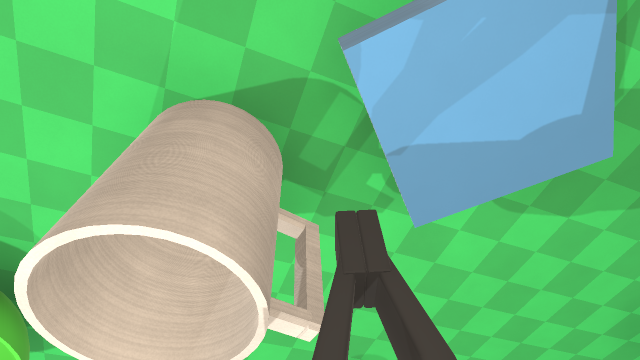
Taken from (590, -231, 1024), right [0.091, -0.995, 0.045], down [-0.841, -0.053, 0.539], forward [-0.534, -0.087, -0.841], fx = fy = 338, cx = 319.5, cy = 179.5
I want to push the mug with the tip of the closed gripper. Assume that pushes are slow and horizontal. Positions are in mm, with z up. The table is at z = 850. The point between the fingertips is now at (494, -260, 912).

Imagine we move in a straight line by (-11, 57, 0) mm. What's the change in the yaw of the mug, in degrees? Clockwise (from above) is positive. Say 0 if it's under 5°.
0
